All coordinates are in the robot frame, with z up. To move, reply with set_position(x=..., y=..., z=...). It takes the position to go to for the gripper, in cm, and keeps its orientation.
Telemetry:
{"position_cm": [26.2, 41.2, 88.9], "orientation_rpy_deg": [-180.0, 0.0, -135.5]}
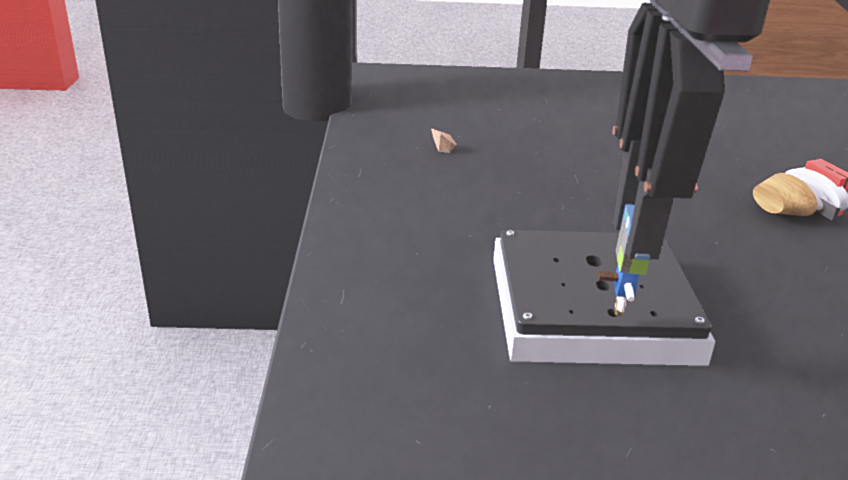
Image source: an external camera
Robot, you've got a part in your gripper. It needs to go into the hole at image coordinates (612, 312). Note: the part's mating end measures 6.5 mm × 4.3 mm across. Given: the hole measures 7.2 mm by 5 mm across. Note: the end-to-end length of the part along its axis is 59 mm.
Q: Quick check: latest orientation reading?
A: [-180.0, 0.0, -135.5]

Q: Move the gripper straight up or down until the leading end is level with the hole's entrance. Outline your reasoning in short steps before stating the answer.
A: Now at [26.2, 41.2, 88.9]
Move by [0.0, 0.0, -0.7]
x: 26.2 + 0.0 = 26.2
y: 41.2 + 0.0 = 41.2
z: 88.9 - 0.7 = 88.2
Answer: set_position(x=26.2, y=41.2, z=88.2)

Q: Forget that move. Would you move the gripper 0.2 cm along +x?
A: set_position(x=26.4, y=41.2, z=88.9)
